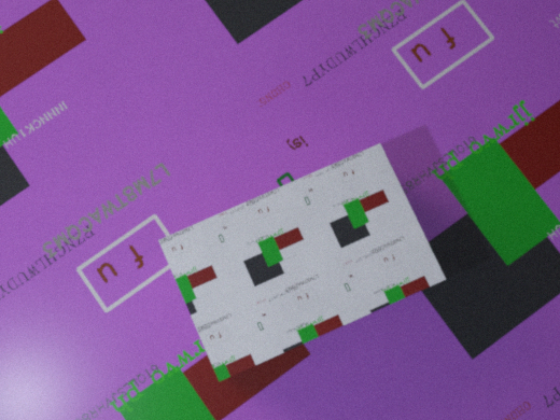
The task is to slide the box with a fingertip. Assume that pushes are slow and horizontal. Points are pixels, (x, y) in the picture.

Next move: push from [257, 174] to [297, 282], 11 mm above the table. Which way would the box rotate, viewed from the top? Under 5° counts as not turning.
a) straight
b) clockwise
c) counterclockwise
a
